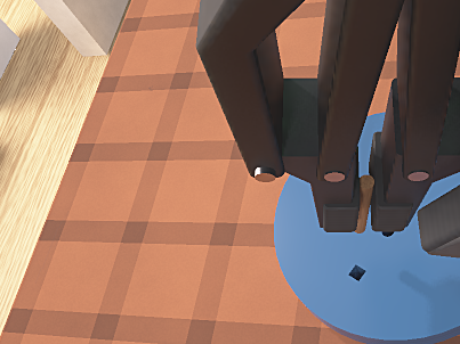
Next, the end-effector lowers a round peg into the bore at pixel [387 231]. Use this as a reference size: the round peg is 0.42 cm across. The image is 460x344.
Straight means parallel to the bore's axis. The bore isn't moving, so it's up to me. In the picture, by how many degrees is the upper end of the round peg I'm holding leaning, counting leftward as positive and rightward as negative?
-11°

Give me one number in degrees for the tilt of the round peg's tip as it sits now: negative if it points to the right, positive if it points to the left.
+11°

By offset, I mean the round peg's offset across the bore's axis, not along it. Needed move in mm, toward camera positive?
-4.2 mm

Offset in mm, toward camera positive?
4.2 mm

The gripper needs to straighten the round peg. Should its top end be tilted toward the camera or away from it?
away

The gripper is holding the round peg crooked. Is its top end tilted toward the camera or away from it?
toward

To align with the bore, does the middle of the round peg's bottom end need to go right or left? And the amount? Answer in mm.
Right, 8.8 mm

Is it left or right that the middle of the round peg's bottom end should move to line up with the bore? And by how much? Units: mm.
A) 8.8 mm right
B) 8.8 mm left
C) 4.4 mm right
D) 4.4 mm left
A

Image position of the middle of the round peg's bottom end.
(359, 227)

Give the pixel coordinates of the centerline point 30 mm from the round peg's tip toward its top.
(365, 189)

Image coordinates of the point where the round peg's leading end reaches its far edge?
(357, 221)

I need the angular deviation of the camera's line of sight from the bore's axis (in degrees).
26 degrees

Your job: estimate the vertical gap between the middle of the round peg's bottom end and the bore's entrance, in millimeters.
17.8 mm

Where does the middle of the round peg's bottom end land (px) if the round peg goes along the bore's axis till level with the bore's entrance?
(367, 249)
